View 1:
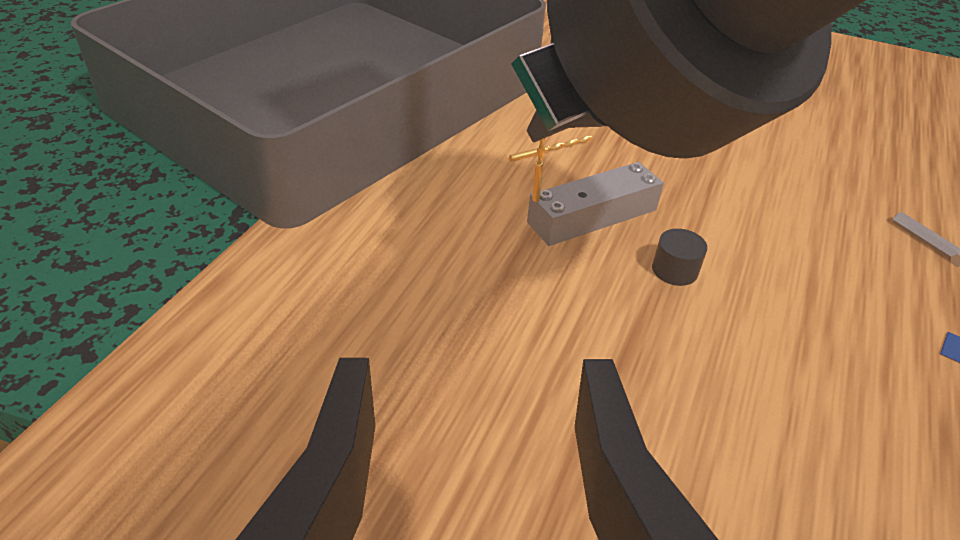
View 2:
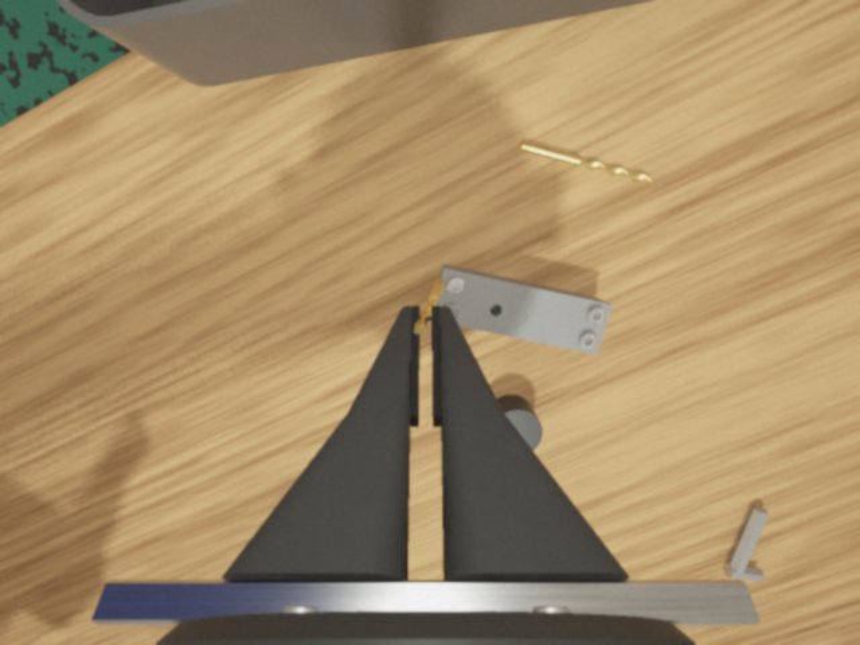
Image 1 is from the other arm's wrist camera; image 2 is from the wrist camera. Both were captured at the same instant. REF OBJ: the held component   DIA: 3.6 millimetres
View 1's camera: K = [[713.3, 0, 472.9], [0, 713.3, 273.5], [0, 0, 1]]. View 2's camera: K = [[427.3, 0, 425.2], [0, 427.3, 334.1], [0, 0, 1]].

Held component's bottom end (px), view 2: (441, 282)
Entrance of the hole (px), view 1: (582, 194)
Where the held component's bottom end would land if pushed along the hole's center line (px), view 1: (536, 200)

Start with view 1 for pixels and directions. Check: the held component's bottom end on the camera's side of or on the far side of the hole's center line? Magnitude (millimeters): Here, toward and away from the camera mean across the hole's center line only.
Camera's side, 9 mm

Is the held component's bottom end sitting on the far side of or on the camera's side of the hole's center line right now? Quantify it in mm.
Camera's side, 9 mm
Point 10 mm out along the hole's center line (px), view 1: (585, 177)
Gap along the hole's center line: 0 mm

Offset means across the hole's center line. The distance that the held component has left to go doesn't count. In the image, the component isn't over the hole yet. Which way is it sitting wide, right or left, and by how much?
Left, 21 mm
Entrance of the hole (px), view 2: (496, 310)
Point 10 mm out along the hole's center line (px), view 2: (500, 316)

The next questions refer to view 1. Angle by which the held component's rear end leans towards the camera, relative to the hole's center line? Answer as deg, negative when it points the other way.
+9

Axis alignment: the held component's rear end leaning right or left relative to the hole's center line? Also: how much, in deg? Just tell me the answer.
Left, 1°
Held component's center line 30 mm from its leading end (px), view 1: (540, 151)
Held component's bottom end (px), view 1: (536, 199)
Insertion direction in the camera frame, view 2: [0.00, -0.26, 0.96]
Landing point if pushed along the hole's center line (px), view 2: (441, 282)

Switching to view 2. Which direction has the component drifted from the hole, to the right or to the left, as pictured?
It has drifted to the left.

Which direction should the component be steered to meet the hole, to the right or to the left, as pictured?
It should be steered to the right.
